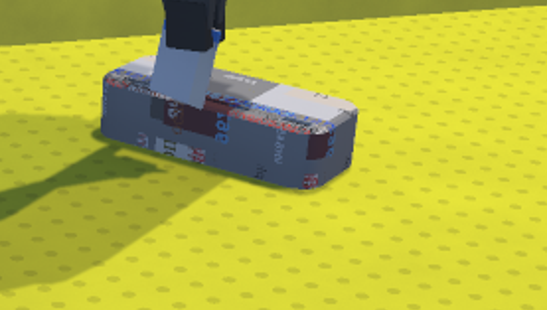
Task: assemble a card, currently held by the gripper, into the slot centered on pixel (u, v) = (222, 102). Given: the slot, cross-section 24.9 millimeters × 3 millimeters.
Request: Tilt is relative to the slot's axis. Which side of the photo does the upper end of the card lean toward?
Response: The right.
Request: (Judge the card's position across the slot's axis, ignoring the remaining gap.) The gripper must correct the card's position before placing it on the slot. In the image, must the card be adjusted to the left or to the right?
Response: To the right
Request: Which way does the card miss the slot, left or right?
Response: left
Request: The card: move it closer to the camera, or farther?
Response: Farther
